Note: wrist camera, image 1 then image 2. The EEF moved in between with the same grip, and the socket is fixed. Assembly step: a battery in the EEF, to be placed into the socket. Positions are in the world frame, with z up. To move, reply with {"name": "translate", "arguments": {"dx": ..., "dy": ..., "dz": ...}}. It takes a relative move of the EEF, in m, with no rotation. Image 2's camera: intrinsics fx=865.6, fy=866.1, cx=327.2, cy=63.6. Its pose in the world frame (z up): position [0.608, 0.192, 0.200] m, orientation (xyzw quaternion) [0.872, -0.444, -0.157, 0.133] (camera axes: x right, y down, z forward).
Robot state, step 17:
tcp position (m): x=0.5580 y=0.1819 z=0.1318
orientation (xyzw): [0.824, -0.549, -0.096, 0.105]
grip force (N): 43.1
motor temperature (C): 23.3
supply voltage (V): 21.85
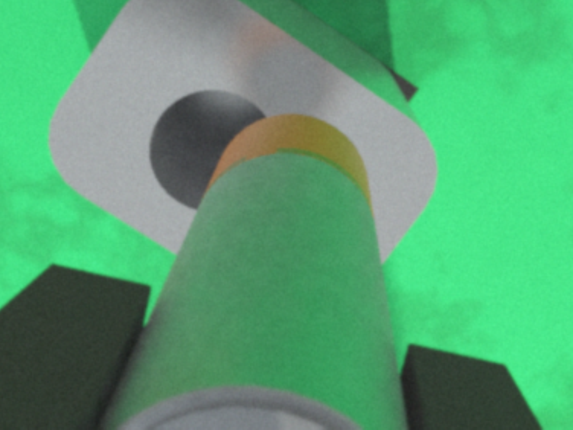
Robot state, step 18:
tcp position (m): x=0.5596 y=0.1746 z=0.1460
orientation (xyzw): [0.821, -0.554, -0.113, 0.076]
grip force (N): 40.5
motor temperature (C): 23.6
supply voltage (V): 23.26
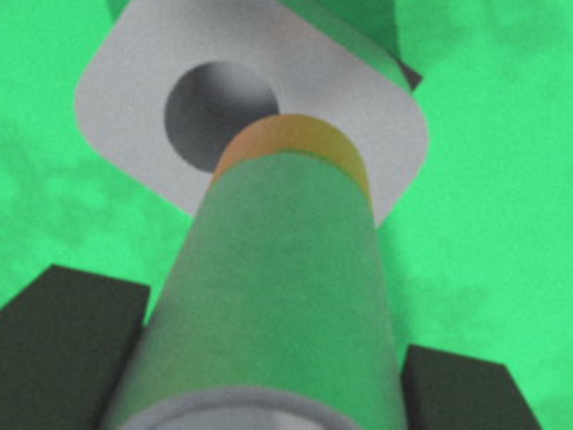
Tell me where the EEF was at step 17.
x=0.5580 y=0.1819 z=0.1318

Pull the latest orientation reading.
[0.821, -0.554, -0.113, 0.076]

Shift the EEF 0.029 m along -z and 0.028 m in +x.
{"name": "translate", "arguments": {"dx": 0.0280, "dy": 0.0000, "dz": -0.0290}}
